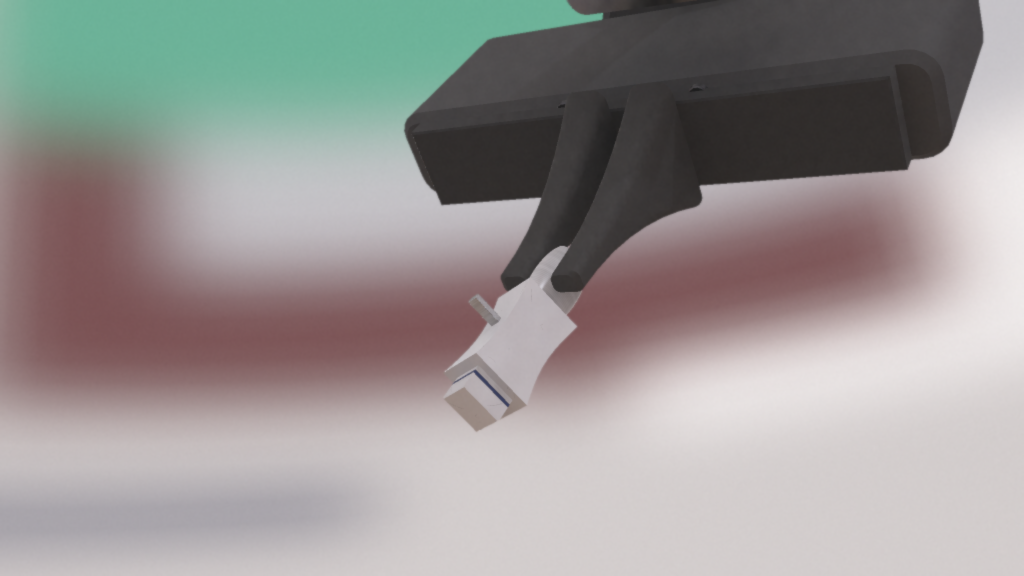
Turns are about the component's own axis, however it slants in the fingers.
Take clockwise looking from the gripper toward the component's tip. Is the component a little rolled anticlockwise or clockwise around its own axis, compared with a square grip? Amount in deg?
clockwise, 27 degrees
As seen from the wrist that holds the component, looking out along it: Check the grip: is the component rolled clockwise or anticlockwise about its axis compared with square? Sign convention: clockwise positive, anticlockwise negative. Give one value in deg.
27
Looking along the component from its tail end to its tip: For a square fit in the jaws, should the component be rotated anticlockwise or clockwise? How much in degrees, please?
anticlockwise, 27 degrees
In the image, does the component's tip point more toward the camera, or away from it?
toward
